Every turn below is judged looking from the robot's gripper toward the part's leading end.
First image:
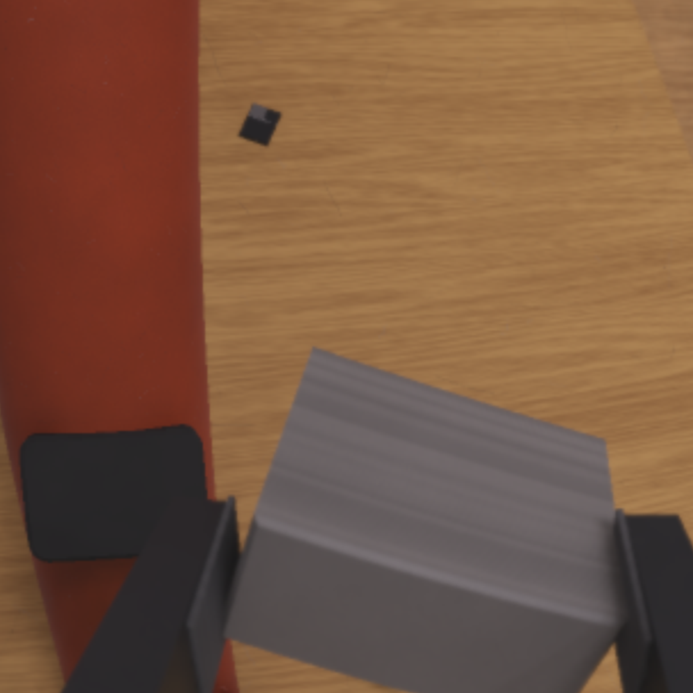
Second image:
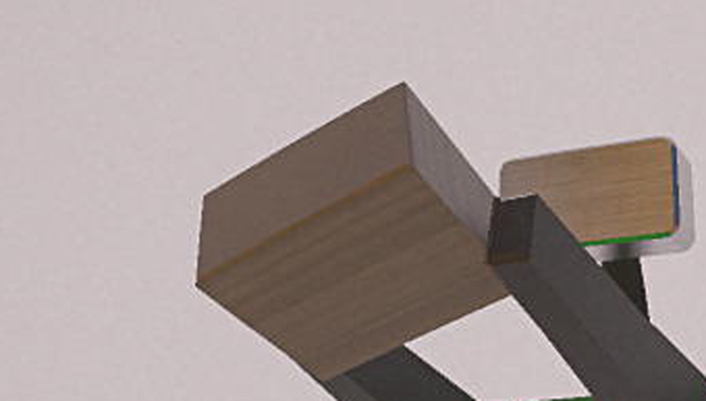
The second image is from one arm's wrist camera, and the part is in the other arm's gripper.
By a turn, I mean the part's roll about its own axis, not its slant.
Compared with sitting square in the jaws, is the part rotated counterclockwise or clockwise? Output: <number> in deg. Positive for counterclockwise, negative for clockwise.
-17
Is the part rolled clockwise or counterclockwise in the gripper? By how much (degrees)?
Clockwise, 17°
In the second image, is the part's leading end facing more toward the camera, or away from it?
Toward
